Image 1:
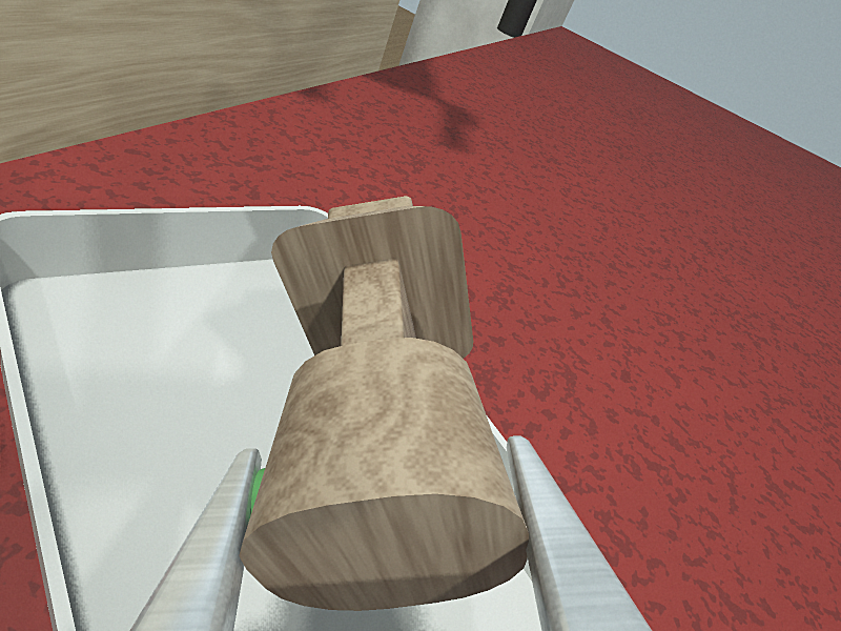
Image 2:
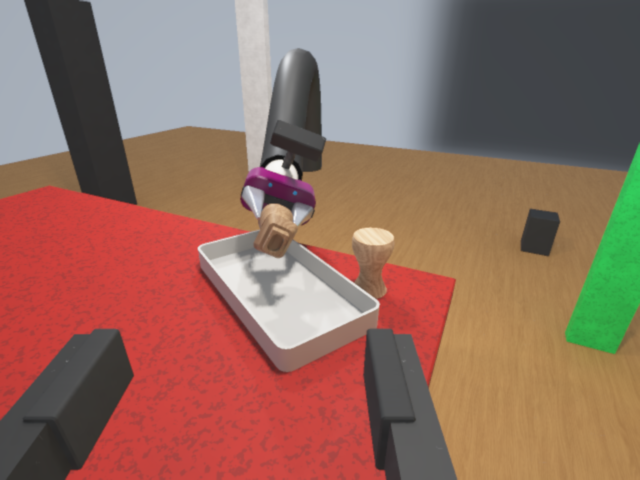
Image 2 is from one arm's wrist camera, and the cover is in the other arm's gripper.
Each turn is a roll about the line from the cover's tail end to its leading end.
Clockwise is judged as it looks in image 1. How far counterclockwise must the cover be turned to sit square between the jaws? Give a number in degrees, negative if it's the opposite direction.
-8

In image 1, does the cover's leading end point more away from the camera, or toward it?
Away

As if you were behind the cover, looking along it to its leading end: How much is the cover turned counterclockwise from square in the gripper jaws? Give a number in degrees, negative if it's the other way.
8
